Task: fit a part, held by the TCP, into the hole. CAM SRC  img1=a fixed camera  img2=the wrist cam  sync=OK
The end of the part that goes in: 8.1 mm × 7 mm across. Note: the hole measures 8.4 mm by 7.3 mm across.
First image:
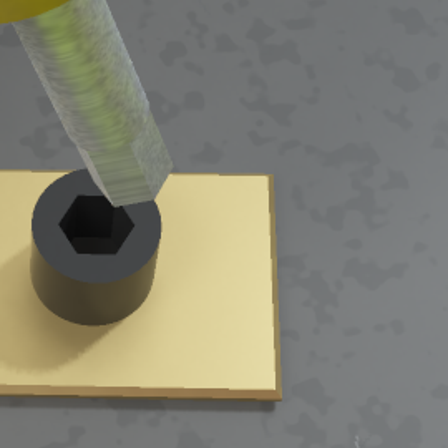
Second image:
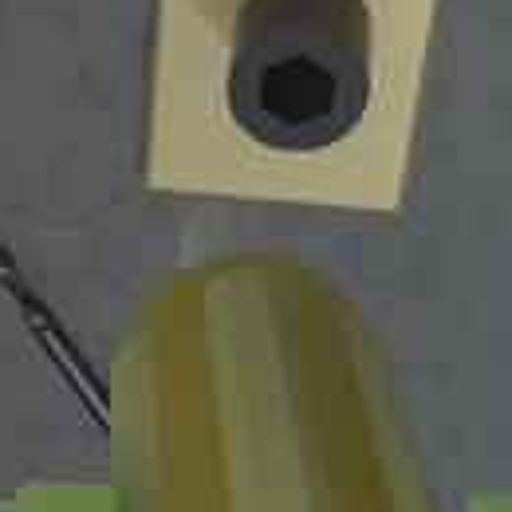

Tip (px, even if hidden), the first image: [134, 176]
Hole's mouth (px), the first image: [96, 224]
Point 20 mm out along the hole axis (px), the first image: [106, 127]
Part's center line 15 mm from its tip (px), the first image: [92, 83]
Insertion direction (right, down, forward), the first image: [0.00, 0.36, 0.93]
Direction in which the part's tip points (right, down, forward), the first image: [0.32, 0.43, 0.84]
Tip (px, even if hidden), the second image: [220, 234]
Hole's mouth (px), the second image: [297, 90]
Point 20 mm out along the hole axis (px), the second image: [288, 210]
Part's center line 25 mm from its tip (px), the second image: [236, 326]
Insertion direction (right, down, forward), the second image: [0.12, -0.76, 0.64]
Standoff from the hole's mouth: 20.8 mm
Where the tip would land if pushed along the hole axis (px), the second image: [235, 109]
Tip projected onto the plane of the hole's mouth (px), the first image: [122, 274]
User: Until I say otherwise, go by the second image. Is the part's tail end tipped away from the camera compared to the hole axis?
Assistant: No
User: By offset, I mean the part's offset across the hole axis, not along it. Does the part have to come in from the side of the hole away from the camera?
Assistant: Yes
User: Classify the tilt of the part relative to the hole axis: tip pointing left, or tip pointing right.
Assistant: Left
